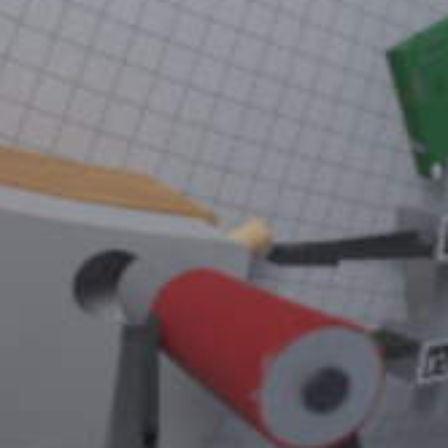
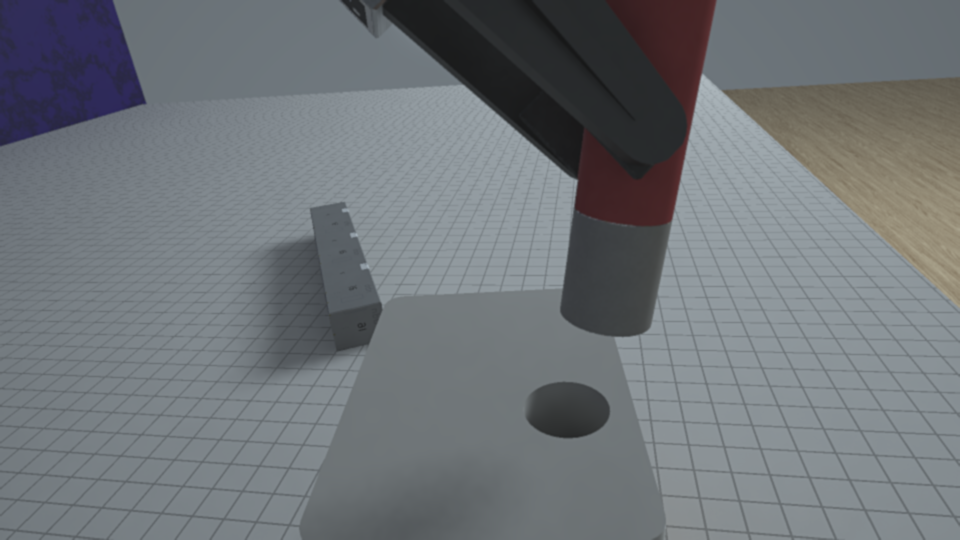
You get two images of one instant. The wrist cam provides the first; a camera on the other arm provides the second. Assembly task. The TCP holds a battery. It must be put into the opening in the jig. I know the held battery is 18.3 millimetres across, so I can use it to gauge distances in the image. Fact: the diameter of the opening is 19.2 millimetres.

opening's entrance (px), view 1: [112, 285]
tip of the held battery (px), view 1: [161, 292]
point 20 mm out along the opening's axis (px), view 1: [139, 317]
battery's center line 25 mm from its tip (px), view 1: [204, 320]
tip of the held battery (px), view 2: [604, 317]
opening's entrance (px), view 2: [566, 408]
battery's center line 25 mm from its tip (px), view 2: [625, 196]
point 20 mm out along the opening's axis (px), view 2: [564, 332]
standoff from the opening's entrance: 24.2 mm
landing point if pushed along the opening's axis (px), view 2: [603, 411]
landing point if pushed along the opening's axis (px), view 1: [124, 256]
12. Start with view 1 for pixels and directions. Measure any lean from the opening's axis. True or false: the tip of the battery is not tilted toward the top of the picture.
True
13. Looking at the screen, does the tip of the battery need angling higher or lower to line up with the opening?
Higher
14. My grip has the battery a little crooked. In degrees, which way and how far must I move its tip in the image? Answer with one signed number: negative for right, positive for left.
3°
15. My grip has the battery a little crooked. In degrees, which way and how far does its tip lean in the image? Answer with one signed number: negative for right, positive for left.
-3°
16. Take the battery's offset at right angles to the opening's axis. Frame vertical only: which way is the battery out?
Toward the top
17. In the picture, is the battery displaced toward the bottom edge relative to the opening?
No
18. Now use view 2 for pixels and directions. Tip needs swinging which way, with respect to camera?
Away from the camera.
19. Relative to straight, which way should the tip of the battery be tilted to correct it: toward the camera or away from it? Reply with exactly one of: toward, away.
away
